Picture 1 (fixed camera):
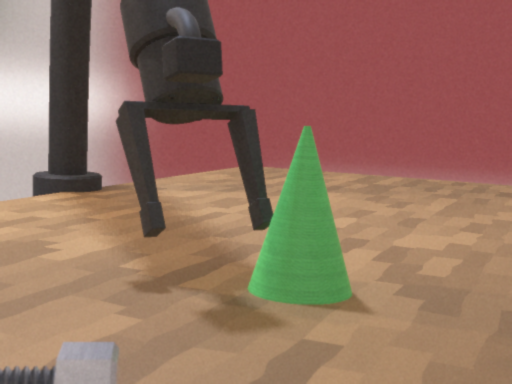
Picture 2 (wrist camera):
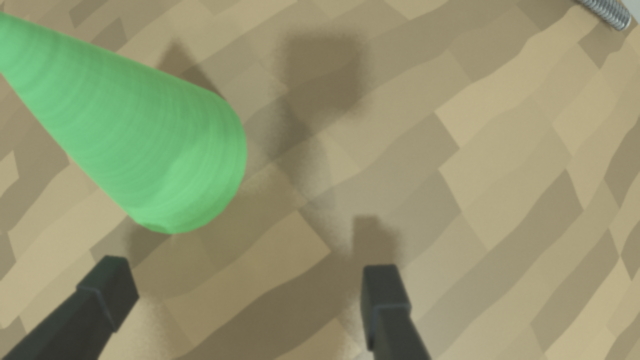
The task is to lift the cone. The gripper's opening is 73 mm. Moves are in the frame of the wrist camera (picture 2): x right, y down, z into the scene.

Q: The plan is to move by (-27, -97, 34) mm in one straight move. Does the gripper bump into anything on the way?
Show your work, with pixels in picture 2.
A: Path of the gripper's tip: (238, 287) to (201, 32)
Height above the table: 34 mm to 19 mm
After 21 mm, a finger hits the cone at (120, 196).
Answer: Yes.
